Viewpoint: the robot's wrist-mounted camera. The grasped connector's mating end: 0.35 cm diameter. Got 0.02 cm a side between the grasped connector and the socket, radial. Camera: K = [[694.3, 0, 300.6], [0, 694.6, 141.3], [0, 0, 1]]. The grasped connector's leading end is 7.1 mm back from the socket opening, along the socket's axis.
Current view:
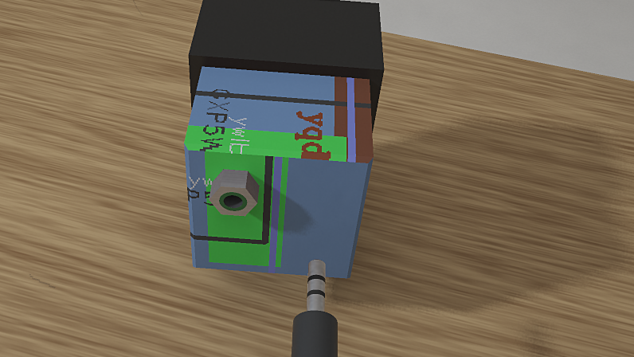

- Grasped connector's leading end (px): (317, 262)
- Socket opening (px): (233, 201)
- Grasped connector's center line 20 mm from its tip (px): (314, 351)
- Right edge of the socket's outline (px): (242, 202)
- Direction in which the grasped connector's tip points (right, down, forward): [0.04, -0.69, 0.73]
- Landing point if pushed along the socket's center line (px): (317, 235)
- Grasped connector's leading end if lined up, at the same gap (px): (229, 228)
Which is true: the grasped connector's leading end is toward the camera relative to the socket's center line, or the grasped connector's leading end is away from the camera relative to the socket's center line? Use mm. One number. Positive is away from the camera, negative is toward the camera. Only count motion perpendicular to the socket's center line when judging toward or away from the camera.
8.6
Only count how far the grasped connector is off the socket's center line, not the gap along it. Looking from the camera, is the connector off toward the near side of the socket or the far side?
Far side
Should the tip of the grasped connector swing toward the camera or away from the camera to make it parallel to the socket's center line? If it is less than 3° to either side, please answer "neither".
neither
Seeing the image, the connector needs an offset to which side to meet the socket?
The left
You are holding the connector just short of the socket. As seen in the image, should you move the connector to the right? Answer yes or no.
No
